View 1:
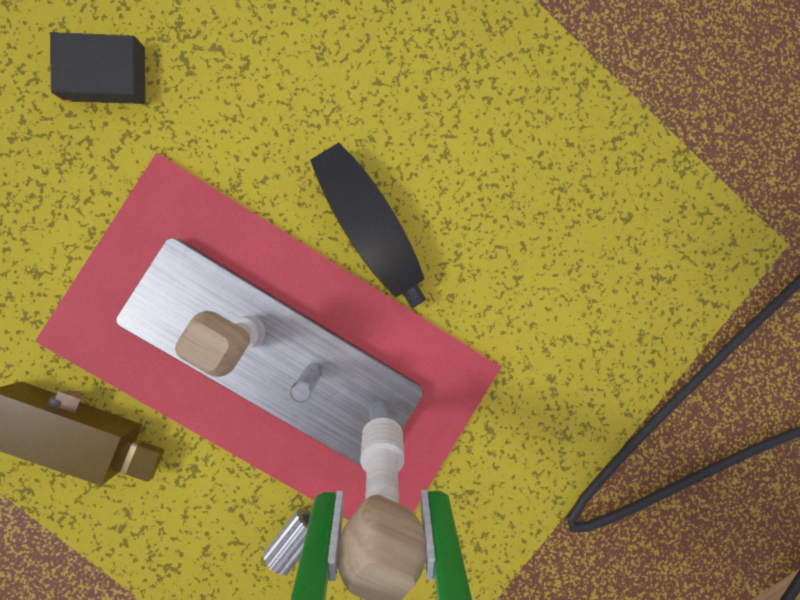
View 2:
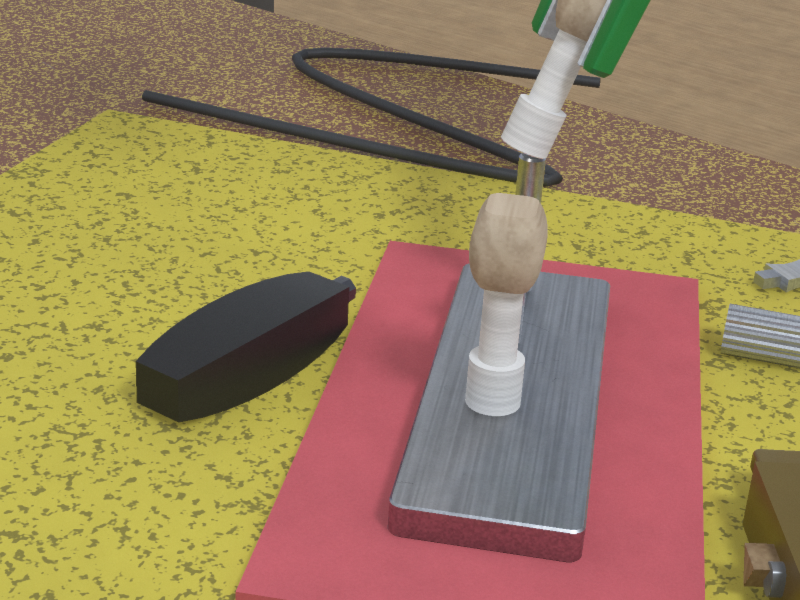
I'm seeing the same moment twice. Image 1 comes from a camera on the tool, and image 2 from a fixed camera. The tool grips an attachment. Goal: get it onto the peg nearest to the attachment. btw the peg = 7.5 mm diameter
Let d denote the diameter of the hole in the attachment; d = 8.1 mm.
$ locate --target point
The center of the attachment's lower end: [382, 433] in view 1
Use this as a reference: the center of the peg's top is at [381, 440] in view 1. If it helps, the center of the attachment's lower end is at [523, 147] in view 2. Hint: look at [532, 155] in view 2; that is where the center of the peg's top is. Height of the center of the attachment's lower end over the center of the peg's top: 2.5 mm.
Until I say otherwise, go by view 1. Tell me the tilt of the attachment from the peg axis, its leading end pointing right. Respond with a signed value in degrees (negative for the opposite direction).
5
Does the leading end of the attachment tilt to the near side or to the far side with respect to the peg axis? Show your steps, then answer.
If it were straight, the attachment would be seen about 18° from end-on
It's seen about 38° from end-on
Its rear end leans 38 - 18 = 20° to the far side, so its leading end points to the near side
Final answer: Near side
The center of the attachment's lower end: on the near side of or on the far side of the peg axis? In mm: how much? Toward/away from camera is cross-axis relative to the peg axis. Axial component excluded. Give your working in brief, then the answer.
View 1: leading end at [382, 433], peg at [381, 440]
View 2: leading end at [523, 147], peg at [532, 155]
Let g be the gap along the axis, d the offset away from view 1's camera, and s the offset to the right in view 1
s ≈ 0.5 mm
In view 1 it looks -2.1 mm out along the axis: 0.33 g + 0.95 d = -2.1
In view 2 it looks 1.8 mm out along the axis: 0.93 g + 0.21 d + 0.29 s = 1.8
Solving: g = 2.5 mm, d = -3.1 mm
Final answer: 3.1 mm to the near side
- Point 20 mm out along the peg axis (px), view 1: [384, 462]
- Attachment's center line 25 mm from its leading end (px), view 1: [382, 489]
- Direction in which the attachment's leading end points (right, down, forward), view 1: [-0.03, -0.36, 0.93]
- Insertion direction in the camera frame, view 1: [-0.08, -0.02, 1.00]
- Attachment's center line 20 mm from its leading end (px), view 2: [554, 82]
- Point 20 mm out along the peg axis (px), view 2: [540, 86]
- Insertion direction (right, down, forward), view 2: [-0.06, 0.89, 0.45]
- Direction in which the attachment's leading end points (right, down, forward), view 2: [-0.39, 0.86, 0.33]
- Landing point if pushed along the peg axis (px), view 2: [522, 155]
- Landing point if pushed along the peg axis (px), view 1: [382, 431]
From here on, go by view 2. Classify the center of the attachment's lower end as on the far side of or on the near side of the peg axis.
Near side
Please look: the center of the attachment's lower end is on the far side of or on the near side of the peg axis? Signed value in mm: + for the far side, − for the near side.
-1.4
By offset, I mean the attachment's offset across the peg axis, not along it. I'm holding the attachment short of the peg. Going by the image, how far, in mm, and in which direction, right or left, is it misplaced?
2.8 mm, left
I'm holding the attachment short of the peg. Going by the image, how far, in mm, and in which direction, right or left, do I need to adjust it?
2.8 mm, right
